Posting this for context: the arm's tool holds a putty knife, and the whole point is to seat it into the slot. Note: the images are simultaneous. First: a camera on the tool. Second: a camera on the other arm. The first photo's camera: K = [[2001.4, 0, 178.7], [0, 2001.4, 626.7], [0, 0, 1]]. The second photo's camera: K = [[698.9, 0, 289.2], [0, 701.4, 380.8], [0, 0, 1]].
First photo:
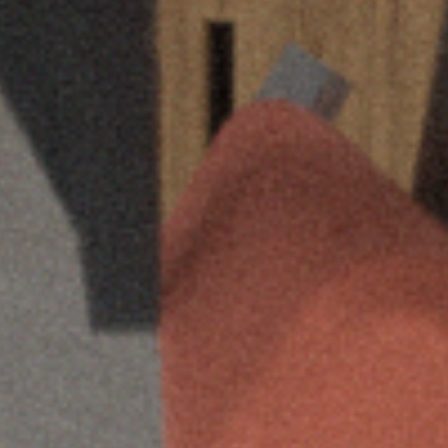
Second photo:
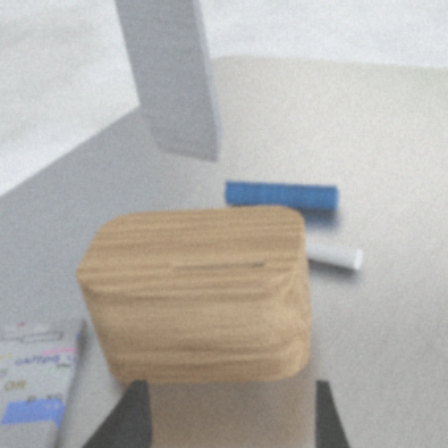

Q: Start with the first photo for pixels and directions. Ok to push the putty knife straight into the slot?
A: Not yet. Turn the putty knife 31° anticlockwise, as seen from its tail end. Shift the putty knife 2 mm toward the bottom of the picture. Then slide it straight in.
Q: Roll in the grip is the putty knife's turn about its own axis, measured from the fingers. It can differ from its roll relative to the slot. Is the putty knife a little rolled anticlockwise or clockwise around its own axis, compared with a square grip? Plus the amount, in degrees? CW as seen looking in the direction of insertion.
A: clockwise, 31°
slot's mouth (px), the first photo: (221,131)
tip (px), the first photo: (230,147)
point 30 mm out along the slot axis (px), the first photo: (229,163)
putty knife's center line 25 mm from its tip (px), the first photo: (241,173)
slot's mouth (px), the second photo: (217,264)
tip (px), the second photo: (188,156)
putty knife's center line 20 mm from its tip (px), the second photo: (171,74)
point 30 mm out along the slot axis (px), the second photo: (198,165)
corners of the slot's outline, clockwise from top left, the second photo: (173,263), (262,259), (261,266), (171,269)
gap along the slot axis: 33 mm
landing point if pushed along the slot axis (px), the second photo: (210,264)
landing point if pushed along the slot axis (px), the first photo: (221,114)
